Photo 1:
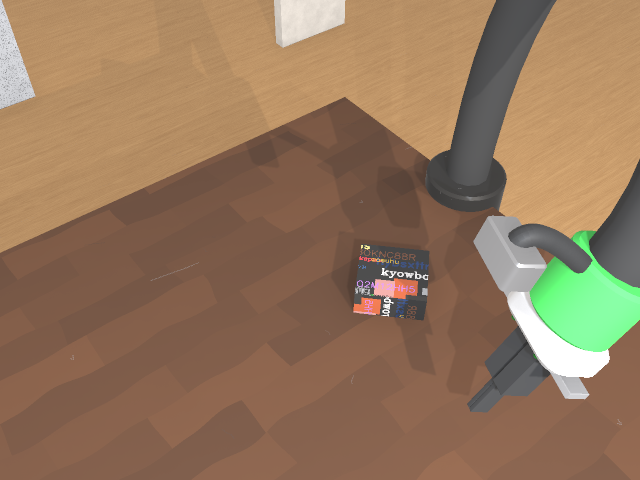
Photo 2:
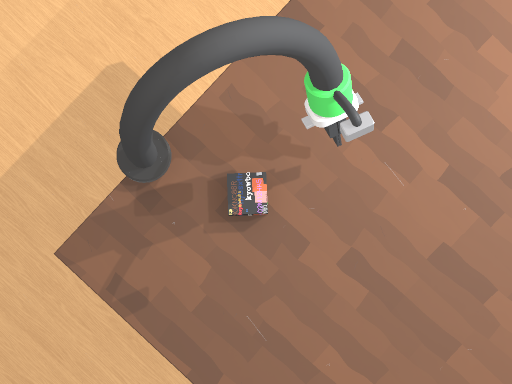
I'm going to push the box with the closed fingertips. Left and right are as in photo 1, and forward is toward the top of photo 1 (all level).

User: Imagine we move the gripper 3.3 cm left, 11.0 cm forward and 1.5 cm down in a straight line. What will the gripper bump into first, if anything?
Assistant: Nothing
